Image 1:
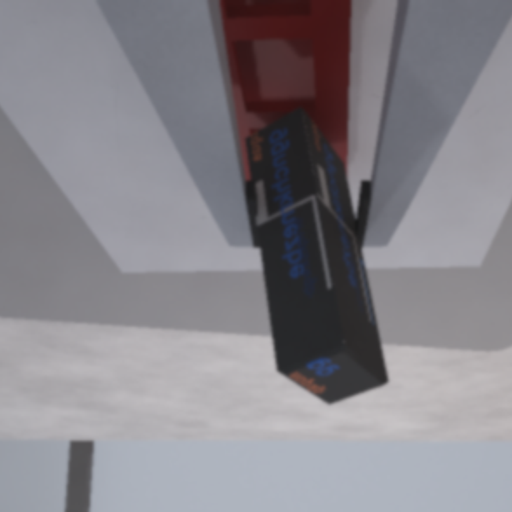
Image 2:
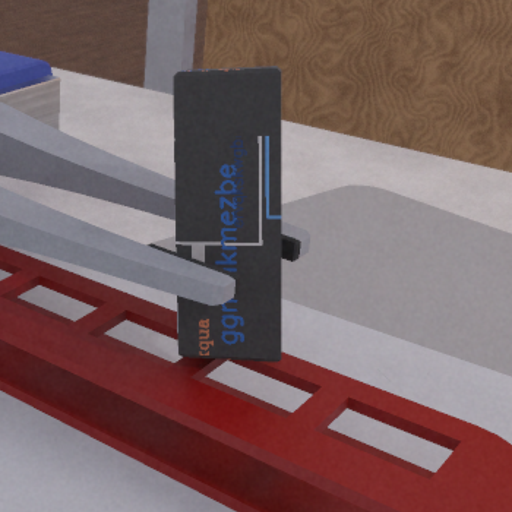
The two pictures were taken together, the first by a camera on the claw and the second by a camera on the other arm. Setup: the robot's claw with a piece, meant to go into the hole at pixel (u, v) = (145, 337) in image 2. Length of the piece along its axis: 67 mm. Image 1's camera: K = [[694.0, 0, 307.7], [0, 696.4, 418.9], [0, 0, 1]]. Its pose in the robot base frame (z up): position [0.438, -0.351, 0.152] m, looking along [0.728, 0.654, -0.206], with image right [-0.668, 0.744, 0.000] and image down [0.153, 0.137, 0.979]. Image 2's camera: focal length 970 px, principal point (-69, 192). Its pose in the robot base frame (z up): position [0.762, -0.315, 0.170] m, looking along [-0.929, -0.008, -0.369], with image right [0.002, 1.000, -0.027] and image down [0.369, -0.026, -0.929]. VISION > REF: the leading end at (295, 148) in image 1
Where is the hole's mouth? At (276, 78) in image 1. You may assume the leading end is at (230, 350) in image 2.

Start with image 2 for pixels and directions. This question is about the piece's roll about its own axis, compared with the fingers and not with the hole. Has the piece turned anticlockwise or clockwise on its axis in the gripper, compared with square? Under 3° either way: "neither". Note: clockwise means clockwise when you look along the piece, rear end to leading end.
Anticlockwise
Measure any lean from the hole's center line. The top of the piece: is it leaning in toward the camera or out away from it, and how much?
Out away from the camera, 12.7 degrees
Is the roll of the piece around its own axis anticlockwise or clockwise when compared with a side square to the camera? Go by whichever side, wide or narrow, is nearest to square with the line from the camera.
Clockwise
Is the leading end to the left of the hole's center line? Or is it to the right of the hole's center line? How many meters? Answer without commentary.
Right, 0.0203 m
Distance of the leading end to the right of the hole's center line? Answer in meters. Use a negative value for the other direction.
0.0203
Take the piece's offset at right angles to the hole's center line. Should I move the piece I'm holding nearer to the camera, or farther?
I should move it farther.
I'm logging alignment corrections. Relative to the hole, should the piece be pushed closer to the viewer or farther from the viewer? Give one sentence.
It should be pushed farther from the viewer.
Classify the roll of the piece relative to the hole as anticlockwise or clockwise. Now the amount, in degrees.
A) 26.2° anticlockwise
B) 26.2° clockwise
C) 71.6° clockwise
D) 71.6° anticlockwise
A
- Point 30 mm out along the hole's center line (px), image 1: (275, 198)
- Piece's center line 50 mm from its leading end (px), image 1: (324, 314)
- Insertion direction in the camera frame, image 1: [0.00, -0.98, 0.21]
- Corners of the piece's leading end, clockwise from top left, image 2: (188, 339), (277, 343), (277, 362), (182, 356)
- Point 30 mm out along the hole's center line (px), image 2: (152, 229)
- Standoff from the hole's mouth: 0.0036 m
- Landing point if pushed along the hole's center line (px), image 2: (229, 363)
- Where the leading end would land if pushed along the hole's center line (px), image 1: (295, 135)
